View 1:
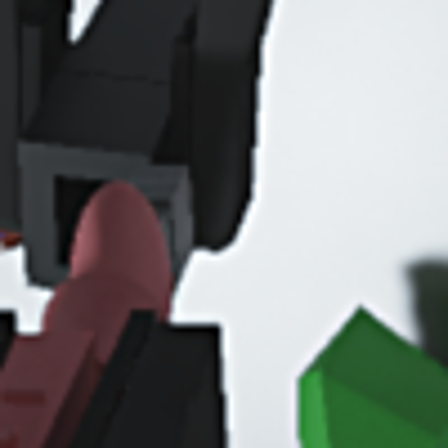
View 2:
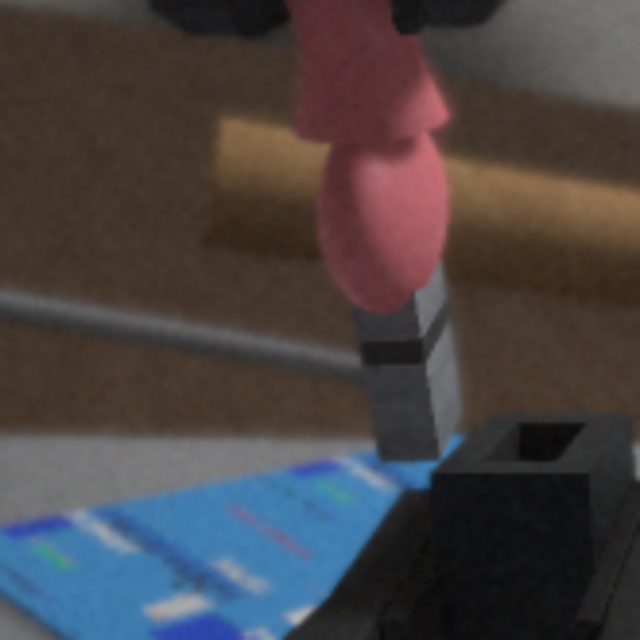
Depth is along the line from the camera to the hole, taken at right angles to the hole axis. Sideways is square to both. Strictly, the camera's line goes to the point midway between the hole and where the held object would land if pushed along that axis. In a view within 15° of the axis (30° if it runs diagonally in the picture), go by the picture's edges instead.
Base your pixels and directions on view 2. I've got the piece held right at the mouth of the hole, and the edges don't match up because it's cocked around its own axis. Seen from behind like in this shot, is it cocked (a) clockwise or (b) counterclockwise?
b
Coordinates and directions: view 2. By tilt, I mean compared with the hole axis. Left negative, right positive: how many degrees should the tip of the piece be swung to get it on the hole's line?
-3°
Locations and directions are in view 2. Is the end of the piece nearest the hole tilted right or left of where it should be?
right
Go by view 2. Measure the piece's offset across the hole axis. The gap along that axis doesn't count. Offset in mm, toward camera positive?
1 mm
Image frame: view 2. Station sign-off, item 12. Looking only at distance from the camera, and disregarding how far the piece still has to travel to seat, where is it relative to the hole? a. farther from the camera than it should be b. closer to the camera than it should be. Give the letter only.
b
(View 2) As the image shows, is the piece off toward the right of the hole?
No
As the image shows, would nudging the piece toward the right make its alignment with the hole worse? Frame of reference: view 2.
No
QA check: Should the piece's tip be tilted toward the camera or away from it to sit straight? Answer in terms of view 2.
The tip should be tilted 8° toward the camera.
